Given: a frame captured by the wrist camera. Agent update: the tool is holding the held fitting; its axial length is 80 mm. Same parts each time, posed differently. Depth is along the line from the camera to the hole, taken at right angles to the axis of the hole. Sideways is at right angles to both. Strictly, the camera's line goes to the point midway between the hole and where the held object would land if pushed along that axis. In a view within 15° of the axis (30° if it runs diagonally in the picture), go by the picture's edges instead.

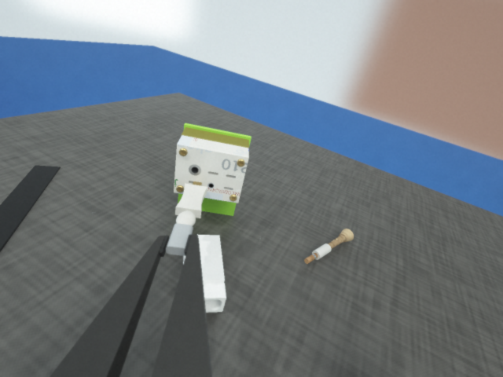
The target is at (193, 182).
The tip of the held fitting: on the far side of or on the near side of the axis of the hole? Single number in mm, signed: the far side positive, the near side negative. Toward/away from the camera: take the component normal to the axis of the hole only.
-1.5
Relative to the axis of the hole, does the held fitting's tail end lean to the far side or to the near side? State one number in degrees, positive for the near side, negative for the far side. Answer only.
0
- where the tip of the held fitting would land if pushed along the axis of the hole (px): (197, 182)
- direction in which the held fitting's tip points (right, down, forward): [-0.01, -0.53, 0.85]

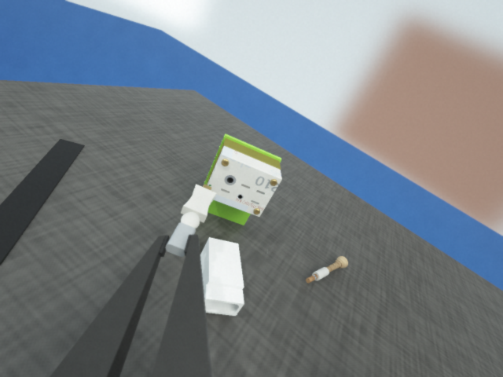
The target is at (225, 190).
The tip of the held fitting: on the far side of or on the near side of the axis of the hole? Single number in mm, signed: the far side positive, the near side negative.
-7.4
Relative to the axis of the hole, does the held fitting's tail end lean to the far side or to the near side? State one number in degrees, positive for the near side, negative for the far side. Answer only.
1
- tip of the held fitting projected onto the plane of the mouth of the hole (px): (209, 180)
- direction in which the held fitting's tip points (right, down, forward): [0.10, -0.49, 0.87]

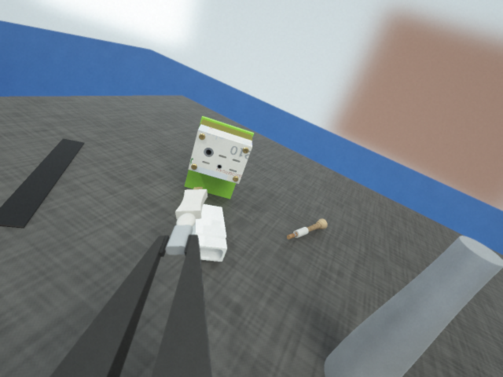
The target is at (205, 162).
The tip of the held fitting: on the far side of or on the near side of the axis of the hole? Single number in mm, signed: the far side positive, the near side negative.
-3.6
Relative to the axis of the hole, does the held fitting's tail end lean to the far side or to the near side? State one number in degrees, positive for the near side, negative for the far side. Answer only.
1
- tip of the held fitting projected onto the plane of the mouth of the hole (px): (206, 159)
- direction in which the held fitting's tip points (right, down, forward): [-0.01, -0.47, 0.88]

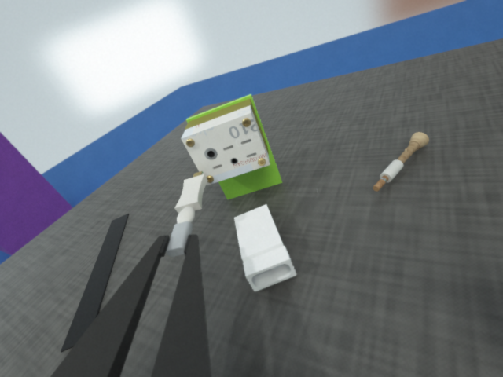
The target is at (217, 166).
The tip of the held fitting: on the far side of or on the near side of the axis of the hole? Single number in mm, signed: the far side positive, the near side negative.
9.5
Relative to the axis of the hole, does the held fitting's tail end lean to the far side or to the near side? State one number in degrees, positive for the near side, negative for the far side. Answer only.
-6
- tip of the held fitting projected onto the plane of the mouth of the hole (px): (198, 172)
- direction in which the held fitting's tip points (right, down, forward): [0.01, -0.64, 0.77]

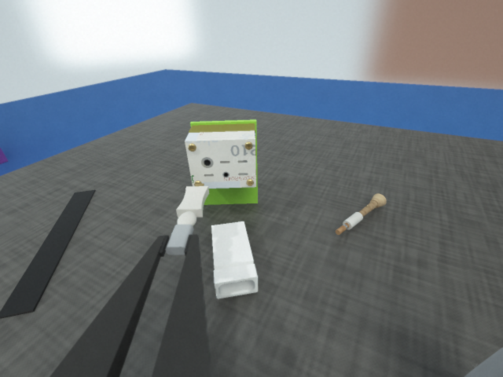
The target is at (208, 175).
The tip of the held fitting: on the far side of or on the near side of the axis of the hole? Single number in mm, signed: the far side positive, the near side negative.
5.1
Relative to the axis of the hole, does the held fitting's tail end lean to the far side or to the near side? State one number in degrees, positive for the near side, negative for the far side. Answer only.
1
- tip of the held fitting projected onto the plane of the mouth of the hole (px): (201, 178)
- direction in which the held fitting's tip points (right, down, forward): [0.01, -0.51, 0.86]

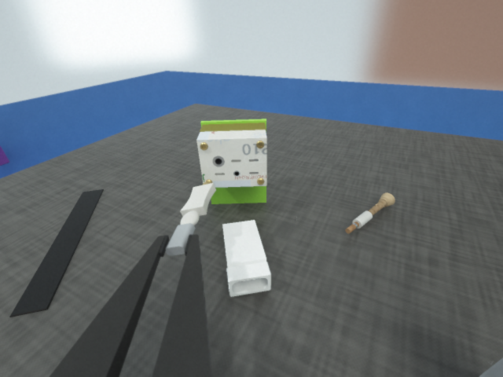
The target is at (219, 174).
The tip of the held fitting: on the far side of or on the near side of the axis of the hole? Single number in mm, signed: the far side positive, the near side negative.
4.3
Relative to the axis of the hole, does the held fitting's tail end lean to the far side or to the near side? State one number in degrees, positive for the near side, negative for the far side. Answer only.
-2
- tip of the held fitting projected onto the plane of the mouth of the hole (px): (209, 176)
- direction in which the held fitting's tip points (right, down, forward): [0.10, -0.53, 0.84]

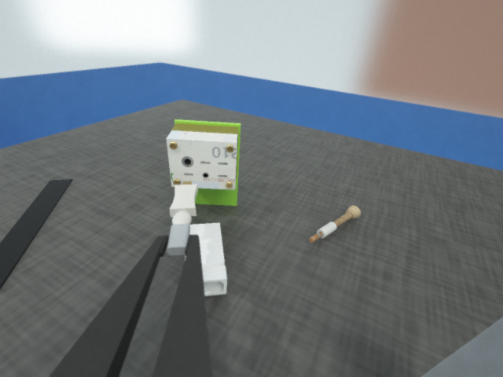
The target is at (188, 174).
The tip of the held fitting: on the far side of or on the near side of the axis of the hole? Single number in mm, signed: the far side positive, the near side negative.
0.7
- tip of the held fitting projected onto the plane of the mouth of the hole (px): (189, 175)
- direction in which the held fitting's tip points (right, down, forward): [-0.13, -0.54, 0.83]

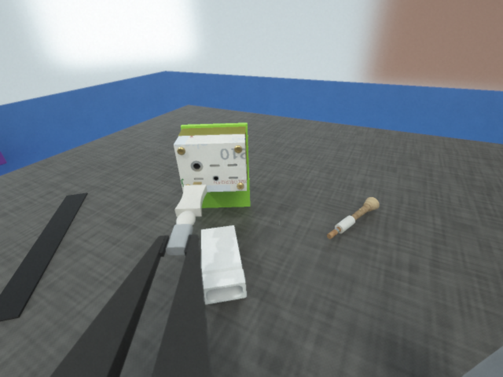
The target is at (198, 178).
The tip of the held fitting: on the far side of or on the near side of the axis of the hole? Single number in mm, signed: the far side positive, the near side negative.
0.0
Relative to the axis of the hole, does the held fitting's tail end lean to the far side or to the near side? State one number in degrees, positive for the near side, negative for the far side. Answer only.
0
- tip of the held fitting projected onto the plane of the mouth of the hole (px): (198, 178)
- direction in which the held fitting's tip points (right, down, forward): [-0.01, -0.53, 0.85]
